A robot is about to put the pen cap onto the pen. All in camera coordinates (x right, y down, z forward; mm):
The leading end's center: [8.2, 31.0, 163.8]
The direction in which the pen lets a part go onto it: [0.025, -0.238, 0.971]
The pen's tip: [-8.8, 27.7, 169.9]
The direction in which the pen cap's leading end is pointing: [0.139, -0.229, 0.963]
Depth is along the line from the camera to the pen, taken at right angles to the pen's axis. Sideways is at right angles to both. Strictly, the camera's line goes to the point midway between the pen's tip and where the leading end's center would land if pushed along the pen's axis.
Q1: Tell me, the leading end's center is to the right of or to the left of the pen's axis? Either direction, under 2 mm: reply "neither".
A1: right
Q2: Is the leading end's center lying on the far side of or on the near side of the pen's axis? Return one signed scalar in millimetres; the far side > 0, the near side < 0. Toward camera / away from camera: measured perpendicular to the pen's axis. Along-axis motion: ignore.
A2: 0.8
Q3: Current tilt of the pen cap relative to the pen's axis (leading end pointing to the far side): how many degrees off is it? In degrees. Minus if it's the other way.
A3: 0
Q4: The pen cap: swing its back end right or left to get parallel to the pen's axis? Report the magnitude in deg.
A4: right, 7°
